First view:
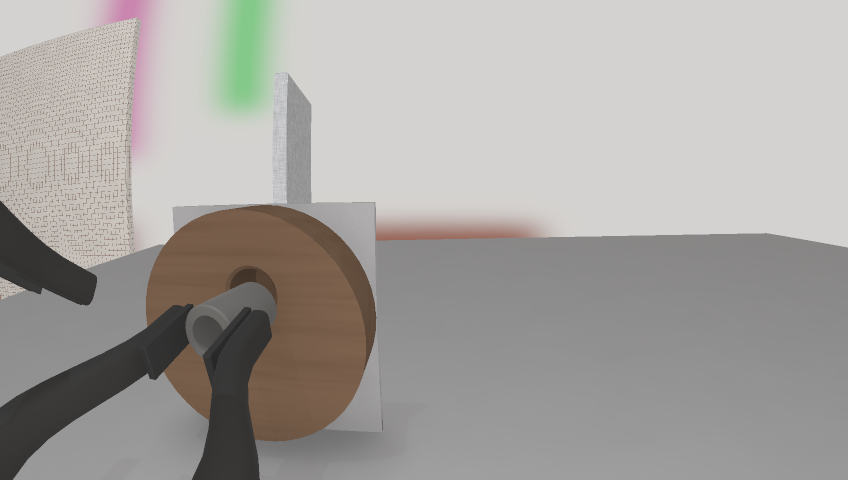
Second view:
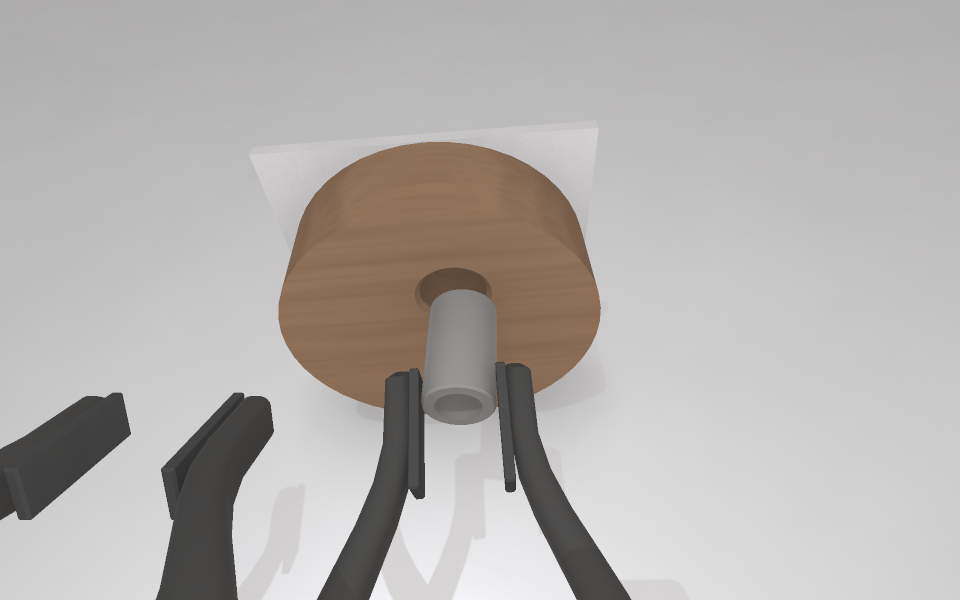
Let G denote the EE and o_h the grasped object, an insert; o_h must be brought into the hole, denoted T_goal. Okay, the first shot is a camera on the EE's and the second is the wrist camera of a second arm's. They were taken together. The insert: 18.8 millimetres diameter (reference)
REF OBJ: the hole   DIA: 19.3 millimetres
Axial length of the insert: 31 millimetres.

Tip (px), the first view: (253,306)
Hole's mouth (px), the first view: (250,294)
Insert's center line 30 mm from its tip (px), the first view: (210,333)
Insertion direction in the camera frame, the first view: [0.00, -0.13, 0.99]
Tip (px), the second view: (463,311)
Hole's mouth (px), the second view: (453,295)
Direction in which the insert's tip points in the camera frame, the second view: [0.02, -0.74, 0.67]
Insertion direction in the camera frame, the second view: [-0.05, -0.74, 0.67]
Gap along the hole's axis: 3.2 mm
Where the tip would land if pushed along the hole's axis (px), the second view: (463,303)
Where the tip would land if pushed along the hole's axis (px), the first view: (257,304)
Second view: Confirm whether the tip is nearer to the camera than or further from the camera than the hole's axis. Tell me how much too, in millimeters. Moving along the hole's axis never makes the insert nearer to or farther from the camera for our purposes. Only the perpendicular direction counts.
Further, 3.6 mm
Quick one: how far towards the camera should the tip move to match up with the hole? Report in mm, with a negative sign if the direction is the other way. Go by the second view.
3.6
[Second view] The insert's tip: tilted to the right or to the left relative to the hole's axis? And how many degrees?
Right, 4°
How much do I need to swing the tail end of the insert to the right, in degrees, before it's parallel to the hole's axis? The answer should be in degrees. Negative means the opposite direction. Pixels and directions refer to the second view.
4
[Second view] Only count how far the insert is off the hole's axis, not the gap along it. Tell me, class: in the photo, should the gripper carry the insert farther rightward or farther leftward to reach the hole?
It should carry it farther leftward.
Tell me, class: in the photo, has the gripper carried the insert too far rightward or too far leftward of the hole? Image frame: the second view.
It has carried it too far rightward.
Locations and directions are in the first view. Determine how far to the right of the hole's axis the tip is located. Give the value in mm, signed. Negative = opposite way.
2.4
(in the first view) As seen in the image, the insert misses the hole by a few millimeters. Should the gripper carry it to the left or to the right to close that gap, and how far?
To the left, 2.4 mm
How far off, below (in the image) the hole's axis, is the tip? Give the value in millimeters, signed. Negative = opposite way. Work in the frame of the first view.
3.8
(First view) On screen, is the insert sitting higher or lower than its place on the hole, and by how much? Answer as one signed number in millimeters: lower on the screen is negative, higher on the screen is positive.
-3.8 mm
